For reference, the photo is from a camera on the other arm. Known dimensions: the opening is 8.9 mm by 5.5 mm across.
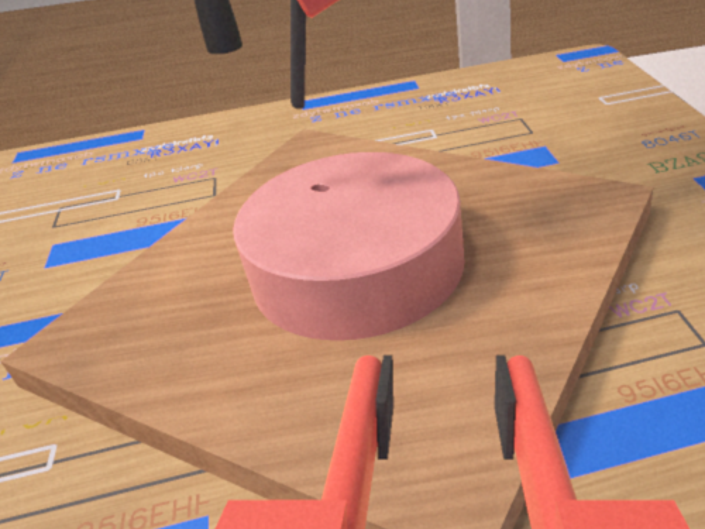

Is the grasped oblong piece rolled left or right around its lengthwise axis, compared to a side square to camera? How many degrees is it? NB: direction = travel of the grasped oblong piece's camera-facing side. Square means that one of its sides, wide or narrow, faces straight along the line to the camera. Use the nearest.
Hard to tell from this view: probably between 4° right and 36° right. A closer look or another angle would help.
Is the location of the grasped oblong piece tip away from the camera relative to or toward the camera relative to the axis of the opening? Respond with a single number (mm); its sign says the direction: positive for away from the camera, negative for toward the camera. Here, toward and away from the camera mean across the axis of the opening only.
-1.0
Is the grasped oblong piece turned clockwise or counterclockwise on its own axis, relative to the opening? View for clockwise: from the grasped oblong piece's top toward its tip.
Clockwise
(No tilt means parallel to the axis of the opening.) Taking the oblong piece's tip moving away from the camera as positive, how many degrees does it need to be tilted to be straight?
-5°
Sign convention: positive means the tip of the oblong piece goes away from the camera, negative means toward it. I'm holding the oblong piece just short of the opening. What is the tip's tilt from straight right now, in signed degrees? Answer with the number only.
5
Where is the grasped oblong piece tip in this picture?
[297, 104]
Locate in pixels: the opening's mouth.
[320, 187]
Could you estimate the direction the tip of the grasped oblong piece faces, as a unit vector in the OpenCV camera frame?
[-0.14, 0.76, 0.64]
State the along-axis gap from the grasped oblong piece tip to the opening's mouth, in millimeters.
40.1
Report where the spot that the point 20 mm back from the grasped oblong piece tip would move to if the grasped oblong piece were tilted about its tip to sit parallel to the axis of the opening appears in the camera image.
[286, 56]
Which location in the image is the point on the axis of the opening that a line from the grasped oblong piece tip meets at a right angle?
[301, 102]
